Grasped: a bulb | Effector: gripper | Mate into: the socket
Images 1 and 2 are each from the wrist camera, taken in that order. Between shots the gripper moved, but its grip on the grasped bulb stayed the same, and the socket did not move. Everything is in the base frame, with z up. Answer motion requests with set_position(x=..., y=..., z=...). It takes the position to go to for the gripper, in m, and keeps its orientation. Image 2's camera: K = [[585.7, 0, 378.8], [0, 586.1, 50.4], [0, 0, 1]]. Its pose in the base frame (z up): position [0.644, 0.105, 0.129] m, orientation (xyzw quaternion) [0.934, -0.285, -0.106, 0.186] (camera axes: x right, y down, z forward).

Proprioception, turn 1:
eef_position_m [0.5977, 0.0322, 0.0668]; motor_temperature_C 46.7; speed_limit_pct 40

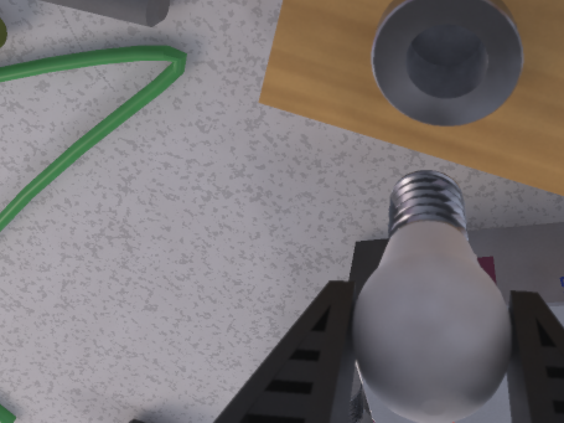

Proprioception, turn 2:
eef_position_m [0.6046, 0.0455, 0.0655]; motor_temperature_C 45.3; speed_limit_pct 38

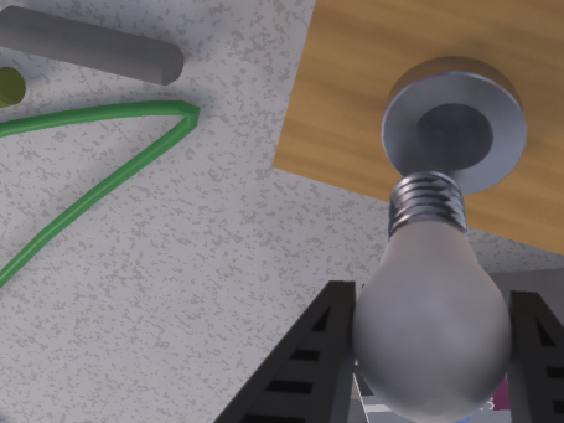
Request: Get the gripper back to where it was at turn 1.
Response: set_position(x=0.5977, y=0.0322, z=0.0668)
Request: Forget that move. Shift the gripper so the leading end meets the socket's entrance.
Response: set_position(x=0.6142, y=0.0512, z=0.0603)
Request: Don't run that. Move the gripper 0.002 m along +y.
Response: set_position(x=0.6046, y=0.0475, z=0.0655)
